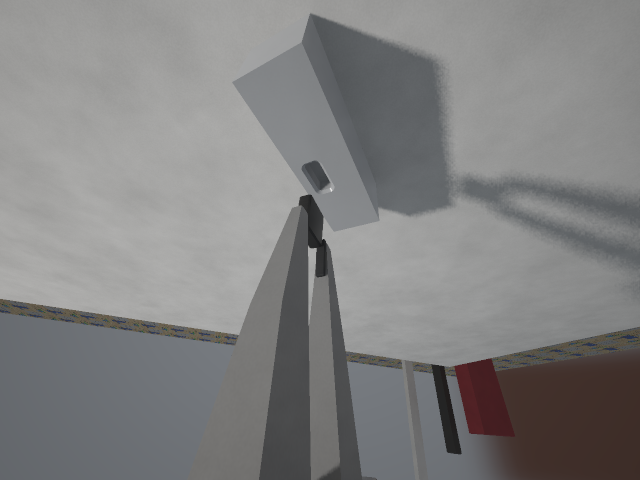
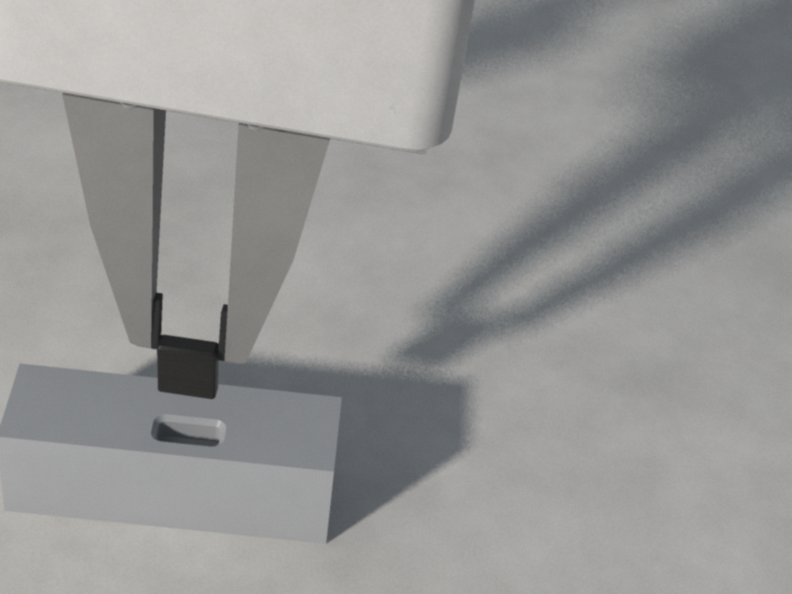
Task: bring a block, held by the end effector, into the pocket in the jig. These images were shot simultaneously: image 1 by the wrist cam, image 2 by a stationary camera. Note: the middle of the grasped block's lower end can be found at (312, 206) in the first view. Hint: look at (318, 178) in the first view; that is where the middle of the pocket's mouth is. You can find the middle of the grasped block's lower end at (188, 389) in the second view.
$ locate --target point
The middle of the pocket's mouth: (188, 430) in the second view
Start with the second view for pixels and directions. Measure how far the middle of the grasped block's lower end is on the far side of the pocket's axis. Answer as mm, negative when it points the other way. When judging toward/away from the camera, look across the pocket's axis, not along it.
-2
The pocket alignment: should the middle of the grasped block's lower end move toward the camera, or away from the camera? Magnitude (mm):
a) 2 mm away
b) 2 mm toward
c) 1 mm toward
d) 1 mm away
a
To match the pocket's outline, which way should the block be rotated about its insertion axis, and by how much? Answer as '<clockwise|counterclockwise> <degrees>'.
counterclockwise 4
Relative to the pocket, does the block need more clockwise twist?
No.
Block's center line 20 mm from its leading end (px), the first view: (308, 237)
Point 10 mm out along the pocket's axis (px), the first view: (317, 190)
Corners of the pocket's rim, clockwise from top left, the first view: (303, 167), (317, 162), (332, 188), (319, 193)
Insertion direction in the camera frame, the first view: [0.06, -0.81, 0.59]
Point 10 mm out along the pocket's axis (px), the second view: (189, 409)
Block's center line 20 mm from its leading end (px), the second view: (187, 345)
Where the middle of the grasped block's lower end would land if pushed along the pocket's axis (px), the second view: (187, 435)
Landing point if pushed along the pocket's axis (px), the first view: (315, 179)
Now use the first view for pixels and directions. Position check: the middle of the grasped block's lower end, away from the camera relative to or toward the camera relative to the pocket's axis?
Away
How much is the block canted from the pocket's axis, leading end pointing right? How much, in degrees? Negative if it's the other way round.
0
